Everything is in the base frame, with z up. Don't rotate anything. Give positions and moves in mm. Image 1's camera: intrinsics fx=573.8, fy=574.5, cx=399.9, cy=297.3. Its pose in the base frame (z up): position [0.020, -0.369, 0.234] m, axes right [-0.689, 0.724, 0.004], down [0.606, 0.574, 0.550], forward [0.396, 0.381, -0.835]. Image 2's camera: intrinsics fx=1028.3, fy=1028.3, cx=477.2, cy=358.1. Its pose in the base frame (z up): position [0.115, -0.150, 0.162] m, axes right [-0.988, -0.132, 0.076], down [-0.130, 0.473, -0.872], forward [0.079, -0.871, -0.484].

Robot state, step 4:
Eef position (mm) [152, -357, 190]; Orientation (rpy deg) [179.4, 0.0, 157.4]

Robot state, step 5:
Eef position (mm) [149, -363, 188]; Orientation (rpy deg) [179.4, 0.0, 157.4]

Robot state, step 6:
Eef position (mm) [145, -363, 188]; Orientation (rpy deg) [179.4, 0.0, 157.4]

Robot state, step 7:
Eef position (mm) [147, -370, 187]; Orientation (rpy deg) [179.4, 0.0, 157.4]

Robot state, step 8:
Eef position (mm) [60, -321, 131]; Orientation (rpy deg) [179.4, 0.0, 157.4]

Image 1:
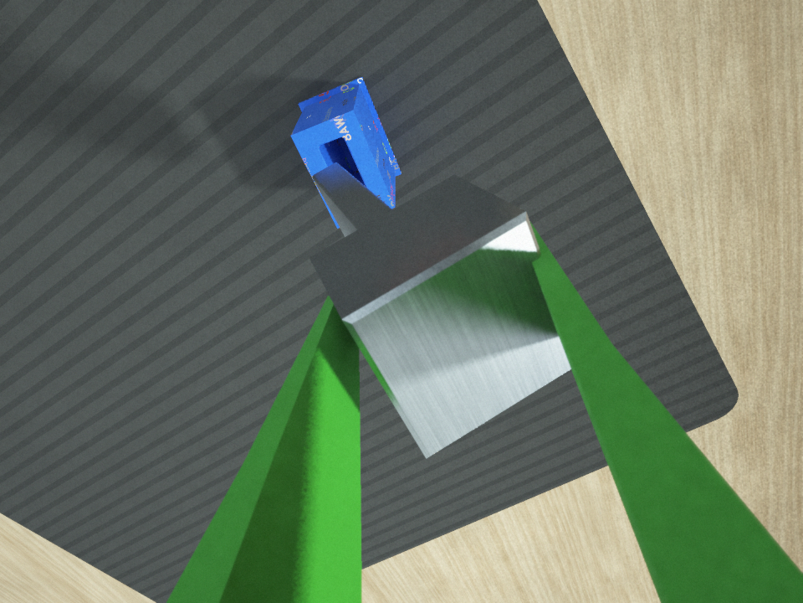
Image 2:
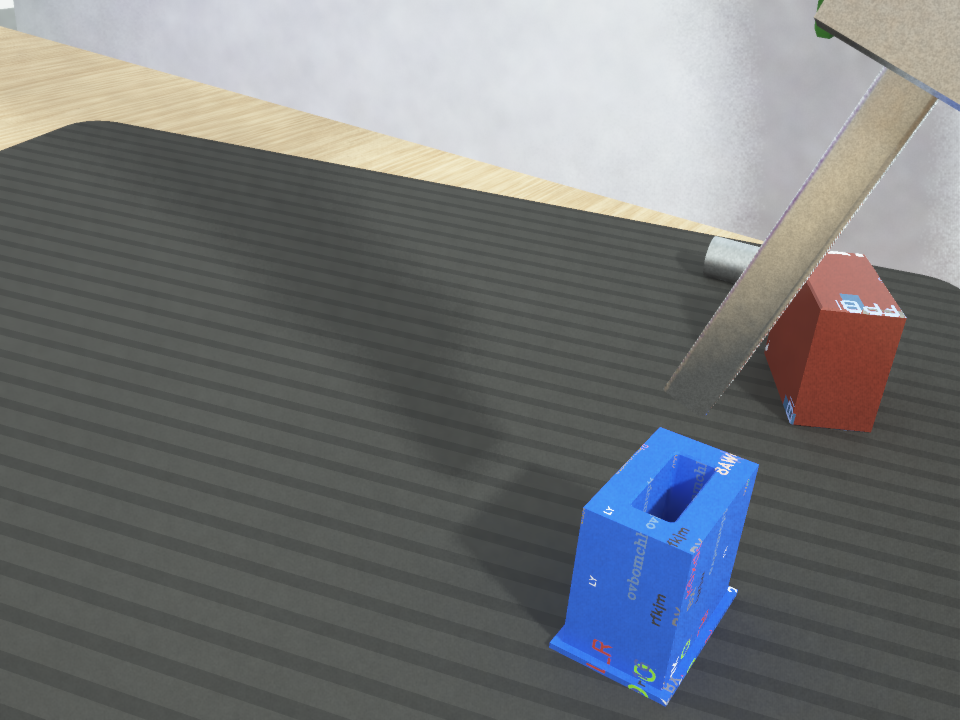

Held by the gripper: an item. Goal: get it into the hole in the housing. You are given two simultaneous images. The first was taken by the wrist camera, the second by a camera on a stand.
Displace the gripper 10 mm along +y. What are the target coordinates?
[60, -311, 131]

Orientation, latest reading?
[179.4, 0.0, 157.4]

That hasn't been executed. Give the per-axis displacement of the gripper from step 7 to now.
[-87, 49, -56]

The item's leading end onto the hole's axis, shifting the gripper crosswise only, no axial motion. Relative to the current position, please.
[1, -1, 0]
